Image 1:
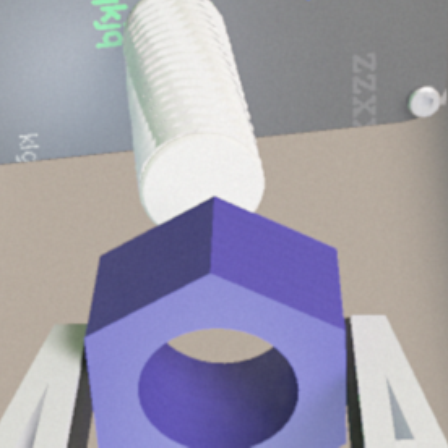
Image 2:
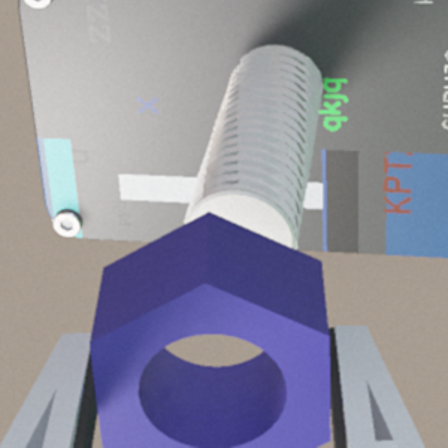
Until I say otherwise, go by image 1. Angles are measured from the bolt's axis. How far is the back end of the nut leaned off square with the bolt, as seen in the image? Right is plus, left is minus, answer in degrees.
-8°
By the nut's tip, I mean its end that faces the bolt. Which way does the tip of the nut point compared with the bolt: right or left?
Right
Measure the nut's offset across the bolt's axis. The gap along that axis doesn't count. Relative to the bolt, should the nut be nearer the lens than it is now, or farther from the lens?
Nearer
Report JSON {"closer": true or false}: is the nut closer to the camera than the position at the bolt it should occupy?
{"closer": false}
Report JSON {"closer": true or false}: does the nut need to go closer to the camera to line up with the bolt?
{"closer": true}
